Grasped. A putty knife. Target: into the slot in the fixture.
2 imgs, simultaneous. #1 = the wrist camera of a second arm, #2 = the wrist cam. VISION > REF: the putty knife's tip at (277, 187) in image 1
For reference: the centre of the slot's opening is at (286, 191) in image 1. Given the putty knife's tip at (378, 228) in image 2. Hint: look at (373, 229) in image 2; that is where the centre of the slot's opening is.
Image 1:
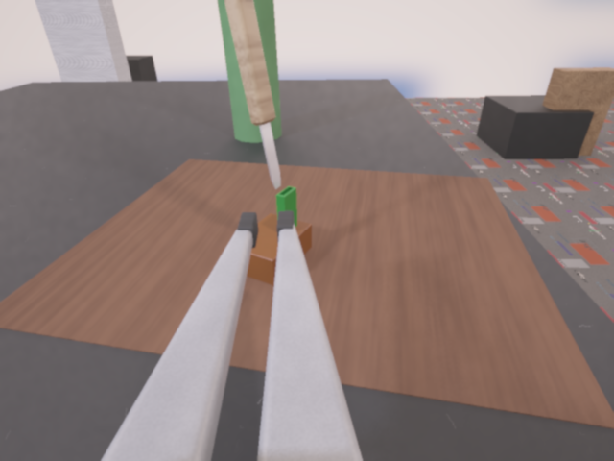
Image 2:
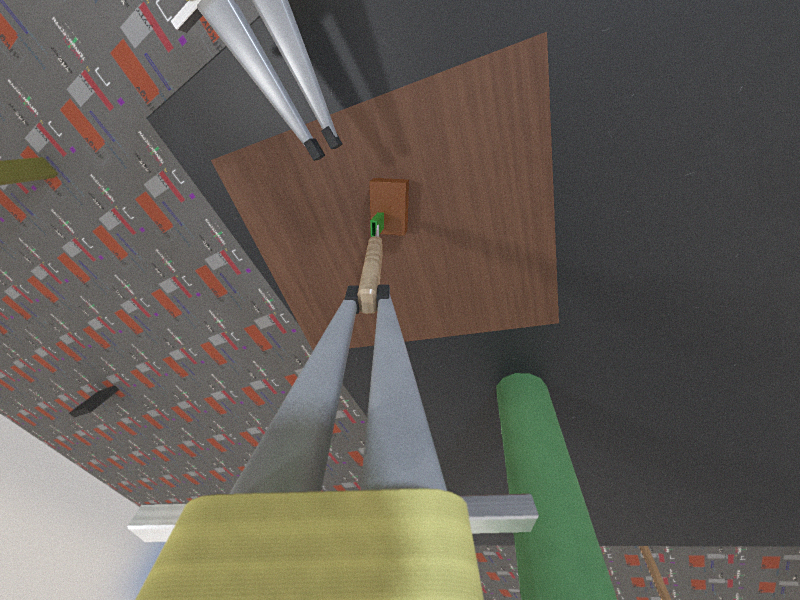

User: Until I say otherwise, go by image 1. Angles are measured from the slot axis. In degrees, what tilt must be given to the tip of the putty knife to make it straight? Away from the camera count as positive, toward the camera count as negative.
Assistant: +7°

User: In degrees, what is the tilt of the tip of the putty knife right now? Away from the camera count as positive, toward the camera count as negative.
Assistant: -7°

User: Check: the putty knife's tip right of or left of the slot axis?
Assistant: Left

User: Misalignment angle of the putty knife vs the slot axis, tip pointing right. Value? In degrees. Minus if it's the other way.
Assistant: 8

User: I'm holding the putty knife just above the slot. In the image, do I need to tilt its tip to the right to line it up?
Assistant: No

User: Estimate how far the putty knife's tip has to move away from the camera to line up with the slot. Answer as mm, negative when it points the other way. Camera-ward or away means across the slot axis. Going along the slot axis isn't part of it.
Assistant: -1
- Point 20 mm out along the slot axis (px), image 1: (285, 163)
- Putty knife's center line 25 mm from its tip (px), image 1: (270, 152)
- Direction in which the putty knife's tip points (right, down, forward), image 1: [0.16, 0.90, 0.41]
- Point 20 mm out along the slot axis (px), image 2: (368, 235)
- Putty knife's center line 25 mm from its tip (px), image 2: (377, 237)
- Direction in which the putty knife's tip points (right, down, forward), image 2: [-0.01, -0.54, 0.84]
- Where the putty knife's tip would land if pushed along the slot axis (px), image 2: (379, 227)
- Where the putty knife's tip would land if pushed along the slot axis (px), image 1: (278, 190)
